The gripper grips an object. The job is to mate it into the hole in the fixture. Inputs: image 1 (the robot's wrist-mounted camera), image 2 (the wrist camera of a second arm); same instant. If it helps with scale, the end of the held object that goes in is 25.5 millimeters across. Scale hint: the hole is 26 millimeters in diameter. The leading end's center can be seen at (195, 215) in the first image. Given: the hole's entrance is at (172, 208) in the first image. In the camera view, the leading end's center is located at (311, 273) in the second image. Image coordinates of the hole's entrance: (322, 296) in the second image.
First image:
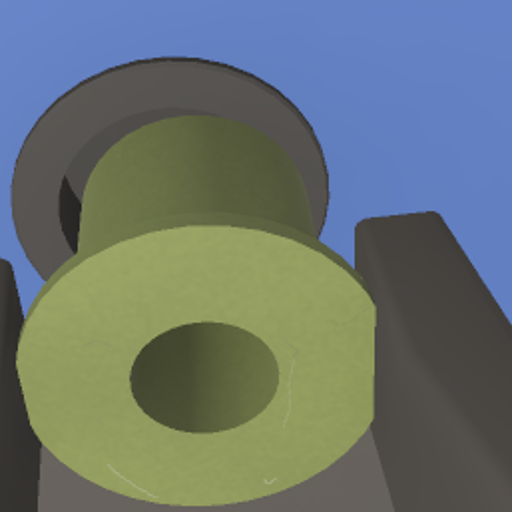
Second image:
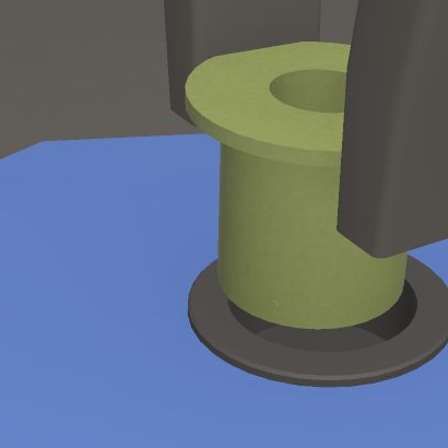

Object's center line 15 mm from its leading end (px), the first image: (200, 297)
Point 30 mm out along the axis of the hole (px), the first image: (190, 386)
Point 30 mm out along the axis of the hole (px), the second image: (333, 91)
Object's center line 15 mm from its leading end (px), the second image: (318, 177)
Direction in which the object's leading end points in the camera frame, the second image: [-0.08, 0.89, 0.46]
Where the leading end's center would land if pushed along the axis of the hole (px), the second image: (310, 289)
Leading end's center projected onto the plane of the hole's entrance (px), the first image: (194, 203)

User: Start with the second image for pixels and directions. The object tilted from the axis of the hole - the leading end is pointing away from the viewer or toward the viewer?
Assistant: Away

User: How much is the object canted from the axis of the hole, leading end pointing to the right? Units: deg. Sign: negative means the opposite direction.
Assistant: -1

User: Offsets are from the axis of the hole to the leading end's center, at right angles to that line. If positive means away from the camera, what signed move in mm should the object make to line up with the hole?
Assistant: -1.8 mm

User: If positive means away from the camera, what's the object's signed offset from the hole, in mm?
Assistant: +1.8 mm

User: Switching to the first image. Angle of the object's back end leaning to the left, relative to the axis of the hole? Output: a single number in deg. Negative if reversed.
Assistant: 2

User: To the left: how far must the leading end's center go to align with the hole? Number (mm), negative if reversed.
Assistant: 2.5
